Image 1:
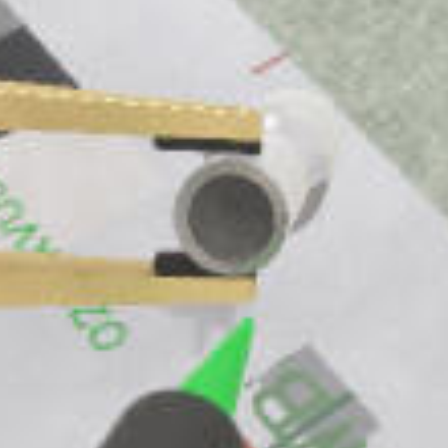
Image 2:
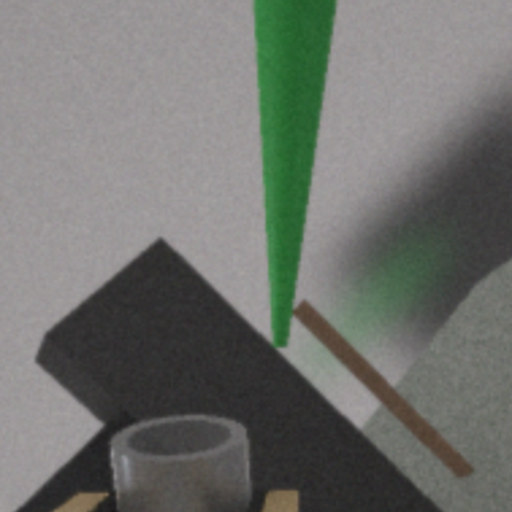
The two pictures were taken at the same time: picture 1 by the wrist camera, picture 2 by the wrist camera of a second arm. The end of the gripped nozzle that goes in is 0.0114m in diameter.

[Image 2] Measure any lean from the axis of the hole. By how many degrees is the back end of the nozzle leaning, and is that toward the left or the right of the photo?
5°, toward the right.
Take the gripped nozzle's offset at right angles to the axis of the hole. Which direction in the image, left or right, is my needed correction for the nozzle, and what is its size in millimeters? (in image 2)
Left, 15.6 mm
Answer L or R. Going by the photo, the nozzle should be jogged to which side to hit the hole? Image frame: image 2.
L
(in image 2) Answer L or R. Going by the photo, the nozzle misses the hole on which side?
R
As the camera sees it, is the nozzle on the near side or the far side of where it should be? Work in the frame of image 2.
the far side
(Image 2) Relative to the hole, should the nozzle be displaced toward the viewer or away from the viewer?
Toward the viewer
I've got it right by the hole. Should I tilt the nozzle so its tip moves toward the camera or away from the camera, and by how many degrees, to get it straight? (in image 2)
Tip toward the camera, 4°
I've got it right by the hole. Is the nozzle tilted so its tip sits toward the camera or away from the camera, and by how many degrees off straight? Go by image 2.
Tip away from the camera, 4°
